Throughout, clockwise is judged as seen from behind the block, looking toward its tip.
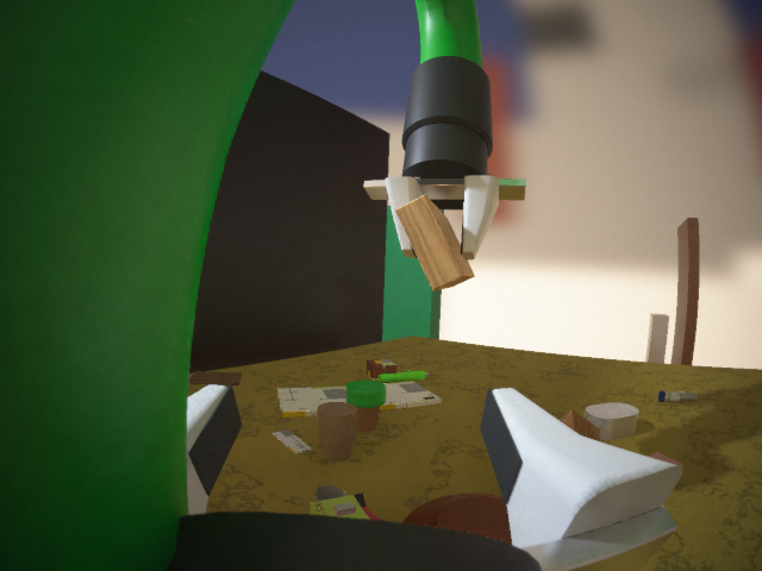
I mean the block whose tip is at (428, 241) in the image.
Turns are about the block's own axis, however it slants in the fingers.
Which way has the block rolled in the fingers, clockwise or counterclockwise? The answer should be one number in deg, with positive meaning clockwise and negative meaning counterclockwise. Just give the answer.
28

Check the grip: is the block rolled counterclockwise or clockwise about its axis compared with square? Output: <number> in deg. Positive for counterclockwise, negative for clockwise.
-28
